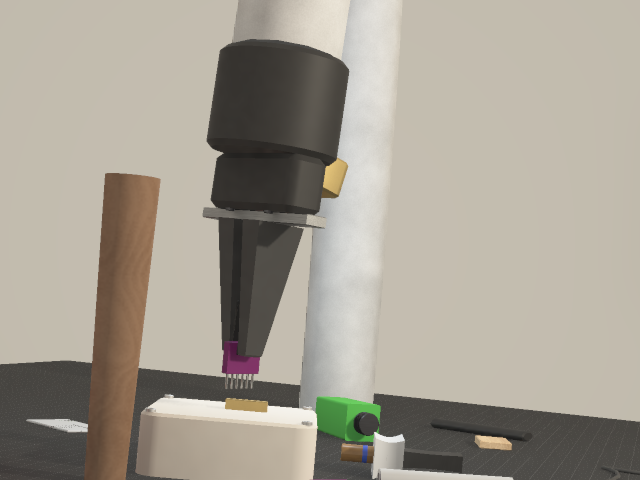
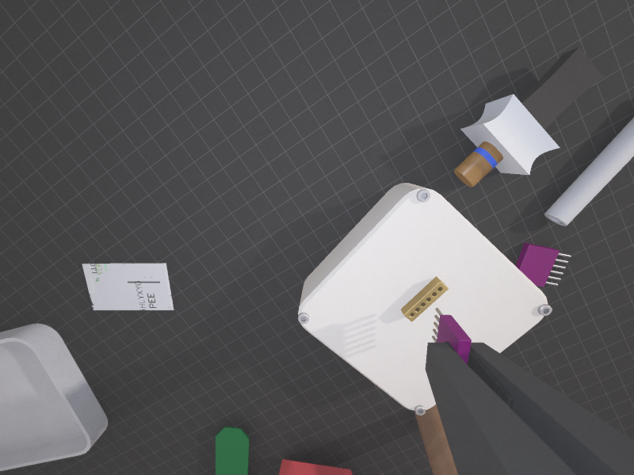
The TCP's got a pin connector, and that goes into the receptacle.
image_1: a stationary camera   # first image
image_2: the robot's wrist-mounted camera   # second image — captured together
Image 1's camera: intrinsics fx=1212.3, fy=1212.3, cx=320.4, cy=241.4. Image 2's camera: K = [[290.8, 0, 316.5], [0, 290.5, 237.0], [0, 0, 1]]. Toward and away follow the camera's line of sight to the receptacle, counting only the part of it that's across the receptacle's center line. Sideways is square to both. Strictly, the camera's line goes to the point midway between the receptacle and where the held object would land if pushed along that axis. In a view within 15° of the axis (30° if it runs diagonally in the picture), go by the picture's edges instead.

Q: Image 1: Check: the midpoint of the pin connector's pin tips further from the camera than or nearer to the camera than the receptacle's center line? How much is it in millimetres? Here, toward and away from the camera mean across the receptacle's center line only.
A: 7 mm nearer
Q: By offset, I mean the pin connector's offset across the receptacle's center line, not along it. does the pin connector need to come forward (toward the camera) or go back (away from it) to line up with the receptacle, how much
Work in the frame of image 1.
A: back, 7 mm
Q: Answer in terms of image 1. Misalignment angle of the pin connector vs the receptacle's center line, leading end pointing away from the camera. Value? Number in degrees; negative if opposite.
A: 2.0
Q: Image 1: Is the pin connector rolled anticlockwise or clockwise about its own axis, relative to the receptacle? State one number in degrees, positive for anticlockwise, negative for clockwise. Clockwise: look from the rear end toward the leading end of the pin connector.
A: 41.1
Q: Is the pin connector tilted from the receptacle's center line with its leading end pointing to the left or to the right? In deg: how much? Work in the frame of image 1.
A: 0.3° left
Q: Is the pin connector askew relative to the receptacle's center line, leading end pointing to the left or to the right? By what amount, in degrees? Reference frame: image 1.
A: 0.3° left
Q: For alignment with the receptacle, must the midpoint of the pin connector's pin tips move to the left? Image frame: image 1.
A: no
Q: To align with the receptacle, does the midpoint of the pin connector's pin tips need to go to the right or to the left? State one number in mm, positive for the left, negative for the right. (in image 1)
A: -5
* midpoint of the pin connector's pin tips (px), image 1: (238,388)
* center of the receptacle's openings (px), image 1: (247,400)
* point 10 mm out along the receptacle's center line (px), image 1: (248,381)
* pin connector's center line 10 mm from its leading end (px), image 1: (240,370)
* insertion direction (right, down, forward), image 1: [-0.09, 1.00, -0.04]
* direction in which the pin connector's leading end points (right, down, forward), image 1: [-0.09, 1.00, -0.01]
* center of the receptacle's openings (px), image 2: (426,302)
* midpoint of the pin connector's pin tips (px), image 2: (434,326)
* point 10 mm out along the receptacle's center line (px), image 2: (433,313)
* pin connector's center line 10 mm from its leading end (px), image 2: (443,340)
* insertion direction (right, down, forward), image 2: [0.04, -0.26, 0.96]
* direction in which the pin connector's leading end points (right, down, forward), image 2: [0.01, -0.28, 0.96]
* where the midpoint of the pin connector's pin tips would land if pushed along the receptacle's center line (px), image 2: (429,318)
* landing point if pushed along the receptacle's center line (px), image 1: (237,400)
